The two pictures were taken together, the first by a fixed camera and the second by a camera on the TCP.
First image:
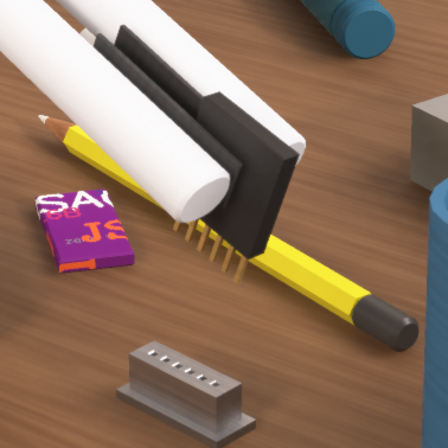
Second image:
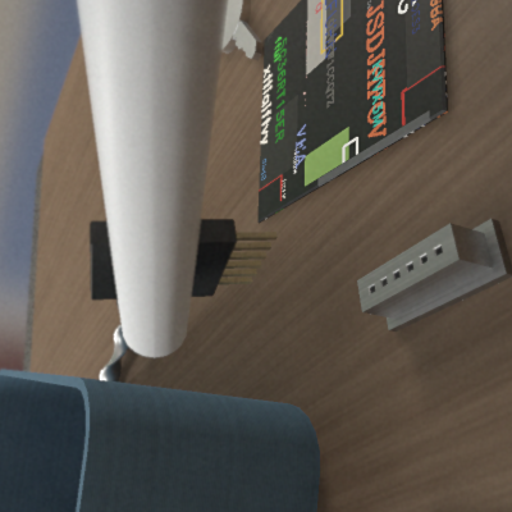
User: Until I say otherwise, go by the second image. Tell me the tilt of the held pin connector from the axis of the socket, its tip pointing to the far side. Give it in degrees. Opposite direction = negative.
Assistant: -12

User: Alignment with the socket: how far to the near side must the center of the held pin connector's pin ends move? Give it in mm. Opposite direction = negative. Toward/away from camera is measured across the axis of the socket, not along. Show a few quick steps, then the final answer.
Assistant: The second image: tip at [262, 259], socket at [402, 271]
The first image: tip at [206, 255], socket at [184, 368]
Let g be the gap along the axis, d the offset away from the second image's camera, and s the offset downward in the second image
s ≈ 3.9 mm
In the second image it looks 24.1 mm out along the axis: 0.74 g + 0.67 d - 0.01 s = 24.1
In the first image it looks 22.1 mm out along the axis: 0.86 g - 0.5 d + 0.09 s = 22.1
Solving: g = 28.2 mm, d = 4.9 mm
Answer: +4.9

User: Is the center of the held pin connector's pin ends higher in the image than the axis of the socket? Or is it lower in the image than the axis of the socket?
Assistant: lower

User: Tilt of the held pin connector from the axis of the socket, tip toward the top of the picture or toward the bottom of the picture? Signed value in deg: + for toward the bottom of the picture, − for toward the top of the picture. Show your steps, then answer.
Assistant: Tip at [262, 259]
30 mm back along its center line: [102, 263]
If it were straight, that would be at [111, 225]
The difference has a component of 40.9 px toward the bottom of the picture
At about 5.72 px/mm, that's 40.9 / 5.72 = 7.2 mm
Its back end leans asin(7.2 / 30) = 14° that way, so its tip points toward the top of the picture
Answer: -14
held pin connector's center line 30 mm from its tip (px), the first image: [248, 132]
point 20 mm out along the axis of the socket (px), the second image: [319, 250]
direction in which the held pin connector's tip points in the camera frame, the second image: [0.99, -0.03, 0.12]
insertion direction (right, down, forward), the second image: [0.92, 0.16, 0.36]
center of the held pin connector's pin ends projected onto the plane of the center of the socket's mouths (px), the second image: [380, 286]
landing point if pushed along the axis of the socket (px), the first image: [208, 378]

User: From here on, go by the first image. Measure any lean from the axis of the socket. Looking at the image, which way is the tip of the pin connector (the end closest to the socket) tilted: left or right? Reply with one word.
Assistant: left

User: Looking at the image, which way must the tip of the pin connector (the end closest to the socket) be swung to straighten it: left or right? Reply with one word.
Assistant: right
